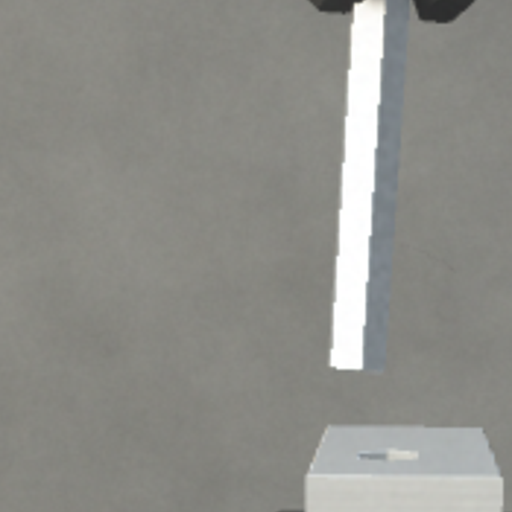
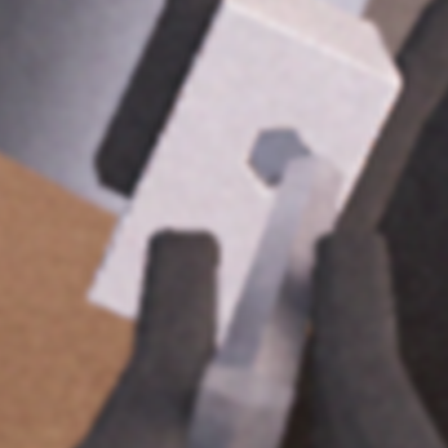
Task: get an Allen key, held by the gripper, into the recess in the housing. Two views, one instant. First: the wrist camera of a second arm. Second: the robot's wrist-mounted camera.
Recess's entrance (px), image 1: (387, 455)
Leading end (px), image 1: (355, 372)
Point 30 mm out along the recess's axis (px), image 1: (390, 119)
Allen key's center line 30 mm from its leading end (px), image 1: (378, 31)
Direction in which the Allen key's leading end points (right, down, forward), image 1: [-0.07, 0.99, 0.13]
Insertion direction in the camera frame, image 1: [-0.02, 0.97, 0.22]
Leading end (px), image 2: (313, 182)
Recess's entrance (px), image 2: (278, 159)
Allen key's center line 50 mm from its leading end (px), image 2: (251, 379)
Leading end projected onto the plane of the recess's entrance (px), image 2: (311, 166)
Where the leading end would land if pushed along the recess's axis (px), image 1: (355, 455)

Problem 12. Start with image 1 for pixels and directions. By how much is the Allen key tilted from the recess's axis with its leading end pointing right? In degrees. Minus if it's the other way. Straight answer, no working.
-3.6

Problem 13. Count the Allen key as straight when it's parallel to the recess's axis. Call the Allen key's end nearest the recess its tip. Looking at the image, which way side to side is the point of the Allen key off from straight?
Left

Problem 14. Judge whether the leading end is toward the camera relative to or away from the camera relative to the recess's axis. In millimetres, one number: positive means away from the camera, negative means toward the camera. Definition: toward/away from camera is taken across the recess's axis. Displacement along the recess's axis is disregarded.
-0.6

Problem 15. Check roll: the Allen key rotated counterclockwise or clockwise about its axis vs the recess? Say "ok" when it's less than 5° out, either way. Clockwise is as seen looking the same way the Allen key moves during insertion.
Counterclockwise

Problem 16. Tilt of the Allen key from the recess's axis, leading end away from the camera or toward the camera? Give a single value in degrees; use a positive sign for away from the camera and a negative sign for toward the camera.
-5.1
